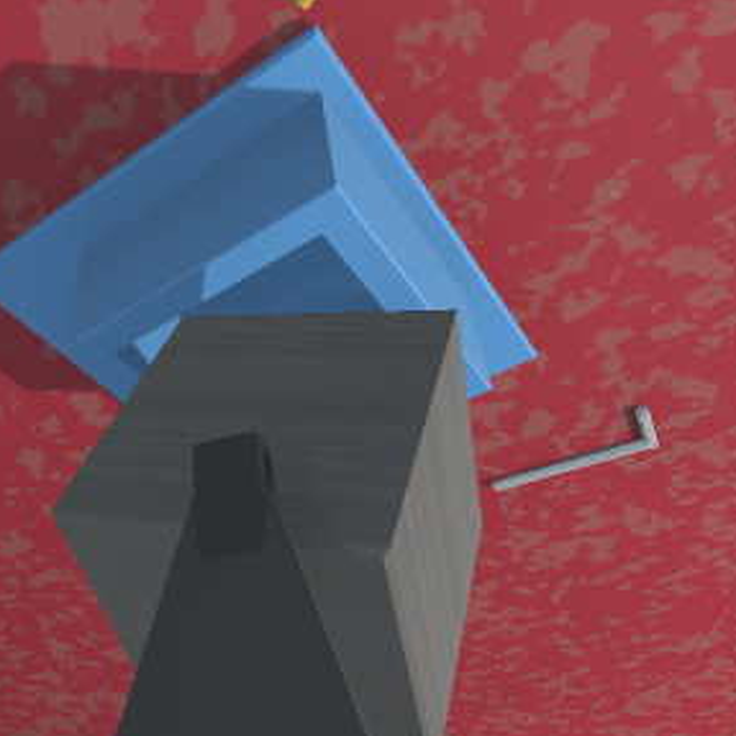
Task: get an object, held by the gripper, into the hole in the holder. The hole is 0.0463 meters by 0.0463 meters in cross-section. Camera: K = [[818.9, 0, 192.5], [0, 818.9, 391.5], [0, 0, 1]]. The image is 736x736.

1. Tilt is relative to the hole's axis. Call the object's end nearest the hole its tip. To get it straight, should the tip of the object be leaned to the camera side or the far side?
Lean it 9° to the camera side.
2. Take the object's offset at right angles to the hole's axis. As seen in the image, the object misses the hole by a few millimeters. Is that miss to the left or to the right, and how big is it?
To the right, 8.8 mm
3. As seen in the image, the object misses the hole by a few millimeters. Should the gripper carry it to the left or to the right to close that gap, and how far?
To the left, 8.8 mm
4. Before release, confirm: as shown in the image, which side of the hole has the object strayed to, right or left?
Right
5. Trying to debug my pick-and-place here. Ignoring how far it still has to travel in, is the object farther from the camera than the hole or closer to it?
Closer
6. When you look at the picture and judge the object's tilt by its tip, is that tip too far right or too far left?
The tip is too far right.
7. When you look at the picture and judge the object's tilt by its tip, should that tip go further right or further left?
The tip should go further left.
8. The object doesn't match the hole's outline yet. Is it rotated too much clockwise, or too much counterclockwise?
It's rotated too much clockwise.
